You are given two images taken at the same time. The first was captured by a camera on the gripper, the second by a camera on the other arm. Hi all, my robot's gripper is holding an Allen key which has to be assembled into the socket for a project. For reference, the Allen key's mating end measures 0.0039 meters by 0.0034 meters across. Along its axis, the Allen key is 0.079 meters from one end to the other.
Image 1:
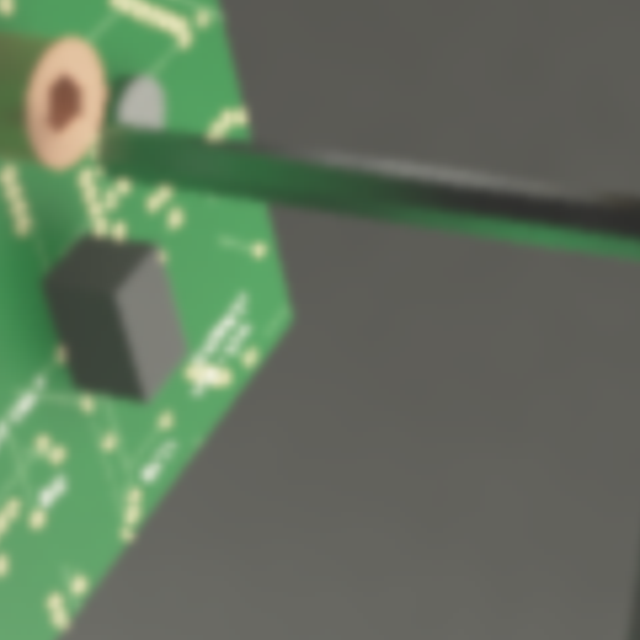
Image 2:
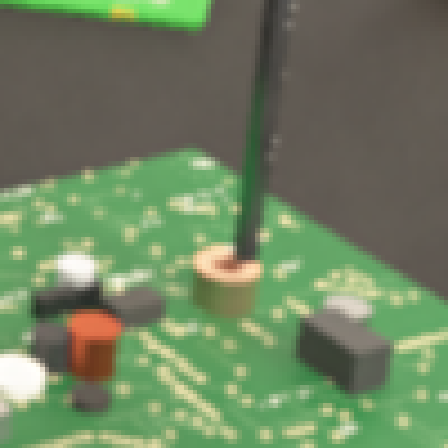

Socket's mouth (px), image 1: (66, 103)
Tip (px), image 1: (108, 150)
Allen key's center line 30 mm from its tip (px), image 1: (526, 211)
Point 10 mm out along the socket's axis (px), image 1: (199, 122)
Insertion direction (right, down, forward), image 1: [-0.94, -0.12, 0.32]
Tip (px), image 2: (244, 259)
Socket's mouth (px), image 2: (227, 264)
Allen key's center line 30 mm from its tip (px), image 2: (272, 48)
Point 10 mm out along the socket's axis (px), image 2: (236, 197)
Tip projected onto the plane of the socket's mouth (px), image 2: (242, 275)
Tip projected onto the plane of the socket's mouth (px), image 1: (76, 145)

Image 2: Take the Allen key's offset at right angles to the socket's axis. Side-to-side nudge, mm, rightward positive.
-2 mm

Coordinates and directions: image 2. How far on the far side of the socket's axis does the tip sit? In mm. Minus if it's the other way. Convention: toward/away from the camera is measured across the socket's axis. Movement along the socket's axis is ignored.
-2

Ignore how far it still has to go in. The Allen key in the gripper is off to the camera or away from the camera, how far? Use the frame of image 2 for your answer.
To the camera, 2 mm.

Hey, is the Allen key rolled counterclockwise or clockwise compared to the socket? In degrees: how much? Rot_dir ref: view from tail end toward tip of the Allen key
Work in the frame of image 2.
Can't tell exactly from this view: probably between 22.0° clockwise and 12.0° counterclockwise. A closer look or another angle would help.
